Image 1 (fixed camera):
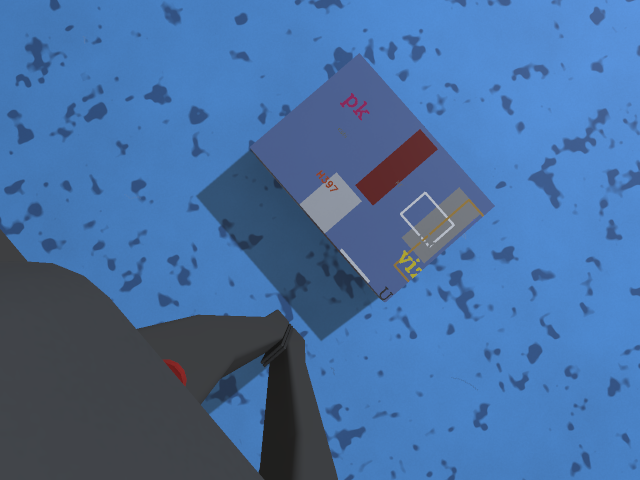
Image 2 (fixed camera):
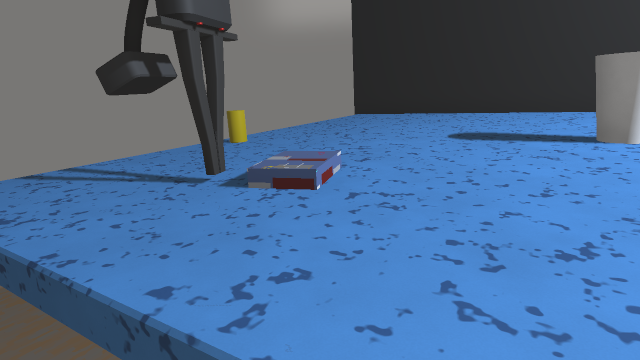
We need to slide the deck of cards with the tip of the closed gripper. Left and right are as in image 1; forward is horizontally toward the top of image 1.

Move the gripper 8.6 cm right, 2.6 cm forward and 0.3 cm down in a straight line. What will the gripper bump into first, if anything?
The deck of cards
